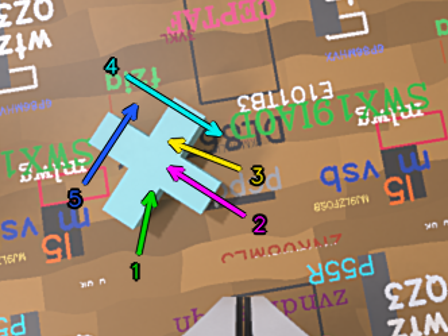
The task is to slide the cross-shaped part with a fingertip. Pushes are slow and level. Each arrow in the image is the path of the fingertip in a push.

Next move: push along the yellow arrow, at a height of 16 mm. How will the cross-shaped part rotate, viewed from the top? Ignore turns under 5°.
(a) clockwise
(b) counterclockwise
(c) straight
b

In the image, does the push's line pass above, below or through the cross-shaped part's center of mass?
Above it

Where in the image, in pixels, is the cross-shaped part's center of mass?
(158, 163)

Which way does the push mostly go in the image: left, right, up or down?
left

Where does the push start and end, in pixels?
From (239, 168) to (171, 141)
